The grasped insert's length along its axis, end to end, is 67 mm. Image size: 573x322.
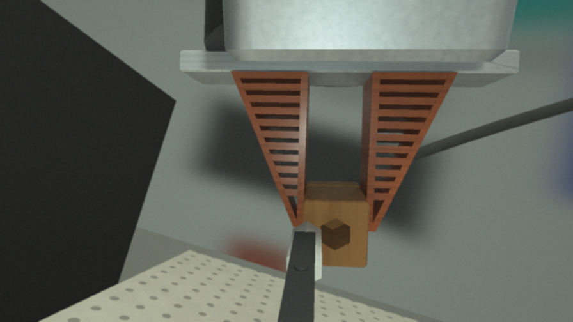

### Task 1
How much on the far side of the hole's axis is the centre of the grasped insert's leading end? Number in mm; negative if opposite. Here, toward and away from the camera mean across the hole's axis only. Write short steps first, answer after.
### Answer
Tip at (307, 233), hole at (335, 234)
Gap along the axis ≈ 2.7 mm
Pushed straight in, it lands at (307, 229)
Its miss has a component of 5.0 px to the near side
Scale that way ≈ 3.6 px/mm
Offset = 5.0 / 3.6 = 1.4 mm
Answer: -1.4
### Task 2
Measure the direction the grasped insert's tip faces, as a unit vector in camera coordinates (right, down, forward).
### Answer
[0.10, -0.17, 0.98]
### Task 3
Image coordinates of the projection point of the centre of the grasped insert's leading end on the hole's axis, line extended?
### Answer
(335, 238)
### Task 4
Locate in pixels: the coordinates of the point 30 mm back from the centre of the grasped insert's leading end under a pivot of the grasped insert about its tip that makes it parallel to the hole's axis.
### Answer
(300, 304)
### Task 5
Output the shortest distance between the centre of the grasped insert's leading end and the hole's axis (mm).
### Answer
7.4 mm
